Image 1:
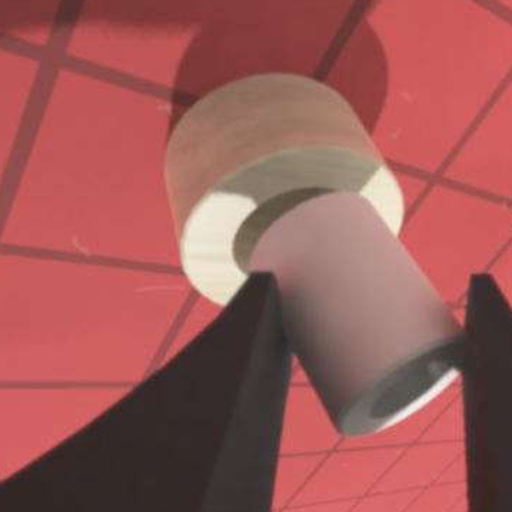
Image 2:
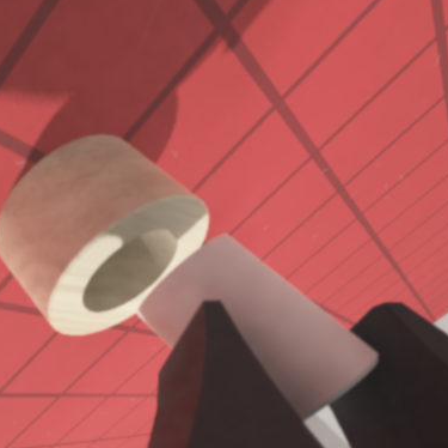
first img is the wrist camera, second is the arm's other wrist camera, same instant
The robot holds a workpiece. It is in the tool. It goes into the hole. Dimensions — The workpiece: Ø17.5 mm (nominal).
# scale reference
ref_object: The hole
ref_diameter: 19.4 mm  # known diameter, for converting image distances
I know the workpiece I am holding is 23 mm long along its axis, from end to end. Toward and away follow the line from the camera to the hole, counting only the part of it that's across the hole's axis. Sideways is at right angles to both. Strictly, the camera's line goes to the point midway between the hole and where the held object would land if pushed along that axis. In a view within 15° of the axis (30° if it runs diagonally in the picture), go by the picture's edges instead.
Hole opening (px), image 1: (300, 239)
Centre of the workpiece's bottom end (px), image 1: (316, 243)
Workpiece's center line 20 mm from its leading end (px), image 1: (397, 371)
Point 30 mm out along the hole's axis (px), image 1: (373, 422)
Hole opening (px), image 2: (130, 273)
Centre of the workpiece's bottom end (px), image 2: (181, 276)
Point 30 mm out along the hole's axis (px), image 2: (279, 427)
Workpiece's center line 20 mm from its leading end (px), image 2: (301, 384)
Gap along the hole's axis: 8.0 mm
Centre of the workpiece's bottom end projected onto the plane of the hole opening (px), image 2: (146, 243)
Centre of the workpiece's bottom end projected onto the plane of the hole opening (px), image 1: (299, 203)
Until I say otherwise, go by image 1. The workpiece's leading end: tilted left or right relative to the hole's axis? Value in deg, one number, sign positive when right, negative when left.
-8
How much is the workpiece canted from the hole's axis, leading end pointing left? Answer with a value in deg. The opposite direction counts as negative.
+8
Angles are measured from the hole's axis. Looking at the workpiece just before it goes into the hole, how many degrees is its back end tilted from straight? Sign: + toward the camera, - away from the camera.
-9°
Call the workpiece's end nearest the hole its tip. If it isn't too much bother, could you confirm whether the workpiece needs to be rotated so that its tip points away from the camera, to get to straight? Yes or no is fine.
Yes
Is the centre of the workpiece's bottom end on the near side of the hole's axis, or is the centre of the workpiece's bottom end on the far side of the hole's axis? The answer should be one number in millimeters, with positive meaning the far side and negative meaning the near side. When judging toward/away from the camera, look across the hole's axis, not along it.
-6.8
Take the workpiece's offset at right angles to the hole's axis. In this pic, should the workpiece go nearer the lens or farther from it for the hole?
Farther
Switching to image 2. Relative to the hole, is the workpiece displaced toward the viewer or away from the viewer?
Toward the viewer
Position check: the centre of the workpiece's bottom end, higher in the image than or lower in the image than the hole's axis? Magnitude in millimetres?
Higher, 5.3 mm
